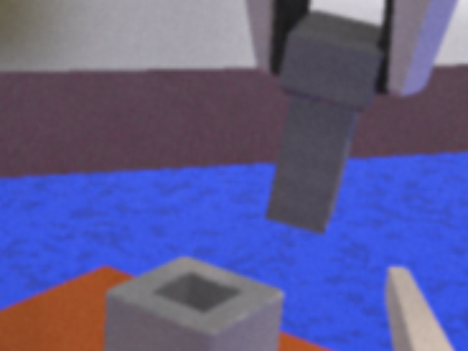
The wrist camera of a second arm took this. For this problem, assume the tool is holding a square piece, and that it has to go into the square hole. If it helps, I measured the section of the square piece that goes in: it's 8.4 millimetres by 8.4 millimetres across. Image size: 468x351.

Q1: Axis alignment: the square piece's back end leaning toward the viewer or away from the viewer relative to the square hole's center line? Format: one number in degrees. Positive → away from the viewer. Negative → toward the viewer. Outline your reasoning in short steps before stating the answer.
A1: Tip at (299, 215)
20 mm back along its center line: (331, 80)
If it were straight, that would be at (316, 74)
The difference has a component of 3.3 px toward the viewer
At about 1.67 px/mm, that's 3.3 / 1.67 = 2.0 mm
Its back end leans asin(2.0 / 20) = 6° that way, so its tip points away from the viewer
Answer: -6

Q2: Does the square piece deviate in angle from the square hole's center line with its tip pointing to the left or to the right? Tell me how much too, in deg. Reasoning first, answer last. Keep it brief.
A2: Tip at (299, 215)
20 mm back along its center line: (331, 80)
If it were straight, that would be at (316, 74)
The difference has a component of 15.1 px to the right
At about 7.6 px/mm, that's 15.1 / 7.6 = 2.0 mm
Its back end leans asin(2.0 / 20) = 6° that way, so its tip points to the left
Answer: 6° left

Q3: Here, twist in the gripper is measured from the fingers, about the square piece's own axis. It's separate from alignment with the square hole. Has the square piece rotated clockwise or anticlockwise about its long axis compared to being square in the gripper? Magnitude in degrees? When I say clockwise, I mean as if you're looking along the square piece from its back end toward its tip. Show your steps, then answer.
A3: Across its tip, its midline runs from (271, 207) to (328, 223)
Square in the fingers, that would run from (275, 203) to (325, 227)
So it's rolled about 20° anticlockwise
Answer: 20° anticlockwise

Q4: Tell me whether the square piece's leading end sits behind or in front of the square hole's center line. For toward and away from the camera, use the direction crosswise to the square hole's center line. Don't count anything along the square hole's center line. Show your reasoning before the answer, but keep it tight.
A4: Tip at (299, 215), square hole at (196, 290)
Gap along the axis ≈ 12.1 mm
Pushed straight in, it lands at (290, 293)
Its miss has a component of 6.2 px away from the viewer
Scale that way ≈ 2.86 px/mm
Offset = 6.2 / 2.86 = 2.2 mm
Answer: Behind

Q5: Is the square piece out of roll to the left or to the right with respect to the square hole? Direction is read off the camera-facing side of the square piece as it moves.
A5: Right

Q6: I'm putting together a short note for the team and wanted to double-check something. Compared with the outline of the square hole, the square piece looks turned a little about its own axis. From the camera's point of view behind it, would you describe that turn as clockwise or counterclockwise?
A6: Counterclockwise

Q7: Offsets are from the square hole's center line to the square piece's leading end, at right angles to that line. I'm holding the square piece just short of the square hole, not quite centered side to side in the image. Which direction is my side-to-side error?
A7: Rightward.

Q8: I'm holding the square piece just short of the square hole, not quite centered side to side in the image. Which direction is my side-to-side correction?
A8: Leftward.
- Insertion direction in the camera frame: [-0.07, 0.92, 0.39]
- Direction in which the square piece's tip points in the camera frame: [-0.16, 0.86, 0.48]
